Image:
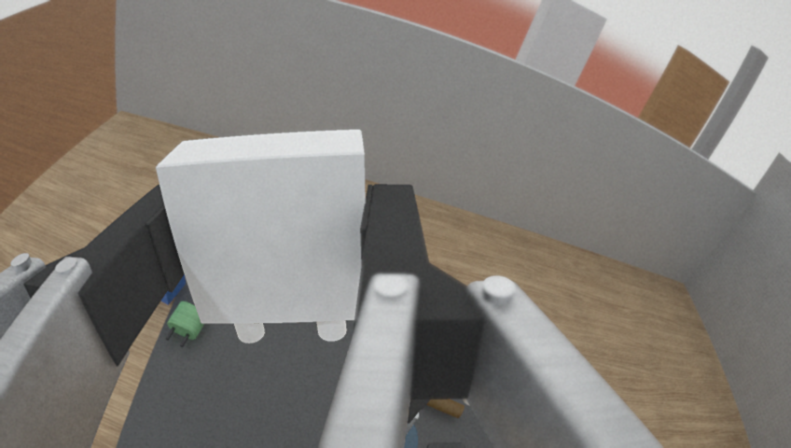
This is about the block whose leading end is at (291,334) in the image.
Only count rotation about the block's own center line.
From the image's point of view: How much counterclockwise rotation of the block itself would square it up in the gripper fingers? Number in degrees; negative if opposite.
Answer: -7
